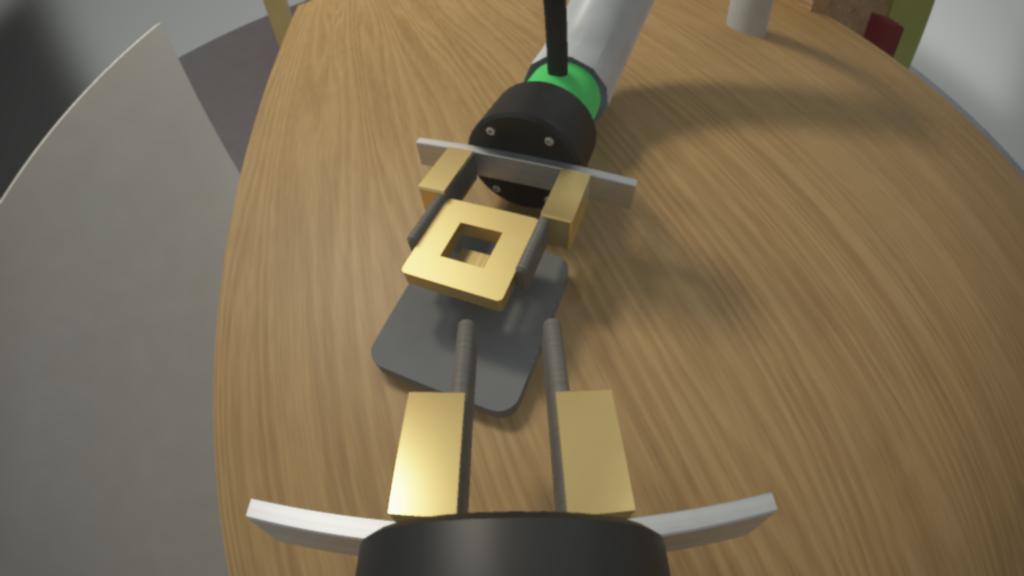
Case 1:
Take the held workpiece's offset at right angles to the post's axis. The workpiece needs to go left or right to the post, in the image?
Left
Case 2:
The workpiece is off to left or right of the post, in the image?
Right
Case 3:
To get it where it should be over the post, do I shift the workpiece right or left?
left
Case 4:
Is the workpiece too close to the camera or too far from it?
Too far
